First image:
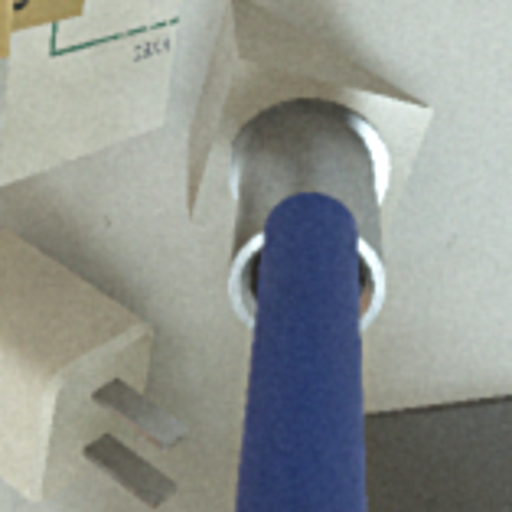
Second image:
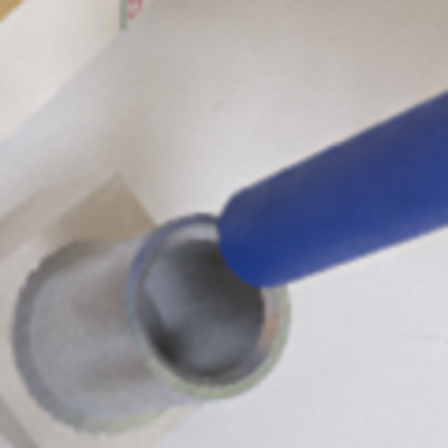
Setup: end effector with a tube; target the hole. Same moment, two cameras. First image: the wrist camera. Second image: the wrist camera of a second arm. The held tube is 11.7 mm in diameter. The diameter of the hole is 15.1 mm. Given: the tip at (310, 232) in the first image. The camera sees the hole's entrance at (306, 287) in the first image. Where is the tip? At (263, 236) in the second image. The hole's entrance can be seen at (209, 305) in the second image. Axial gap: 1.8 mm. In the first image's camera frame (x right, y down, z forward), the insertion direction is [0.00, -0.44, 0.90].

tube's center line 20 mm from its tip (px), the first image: (307, 333)
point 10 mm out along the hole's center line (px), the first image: (306, 338)
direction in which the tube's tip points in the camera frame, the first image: [0.02, -0.41, 0.91]
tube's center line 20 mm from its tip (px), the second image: (362, 195)
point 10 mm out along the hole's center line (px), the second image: (254, 292)
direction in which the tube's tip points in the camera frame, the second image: [-0.47, 0.27, 0.84]
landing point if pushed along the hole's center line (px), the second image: (256, 239)
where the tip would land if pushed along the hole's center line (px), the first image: (310, 224)

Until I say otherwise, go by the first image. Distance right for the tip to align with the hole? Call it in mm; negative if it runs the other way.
0

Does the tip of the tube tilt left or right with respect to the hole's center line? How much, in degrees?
1° right

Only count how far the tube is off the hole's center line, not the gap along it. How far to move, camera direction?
10 mm away from the camera.

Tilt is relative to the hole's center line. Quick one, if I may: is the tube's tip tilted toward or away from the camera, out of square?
Away

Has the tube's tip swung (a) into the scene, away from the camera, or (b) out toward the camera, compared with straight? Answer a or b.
a
